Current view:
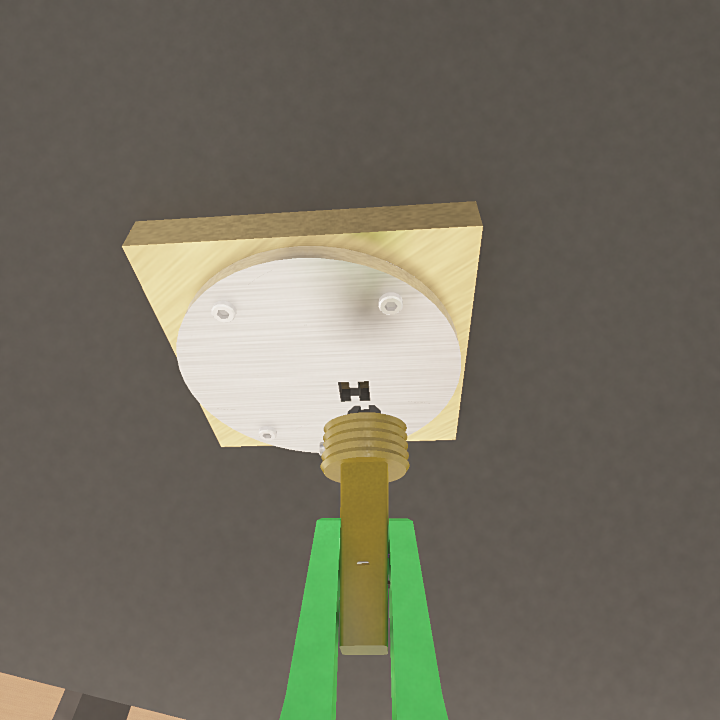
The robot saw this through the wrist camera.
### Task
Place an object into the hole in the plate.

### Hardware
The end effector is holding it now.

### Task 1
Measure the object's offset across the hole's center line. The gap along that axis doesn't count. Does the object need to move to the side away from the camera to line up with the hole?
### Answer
Yes

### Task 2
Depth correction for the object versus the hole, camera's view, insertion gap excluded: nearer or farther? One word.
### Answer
farther

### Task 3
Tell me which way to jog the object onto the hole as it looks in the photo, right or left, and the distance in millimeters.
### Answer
Left, 3.5 millimeters
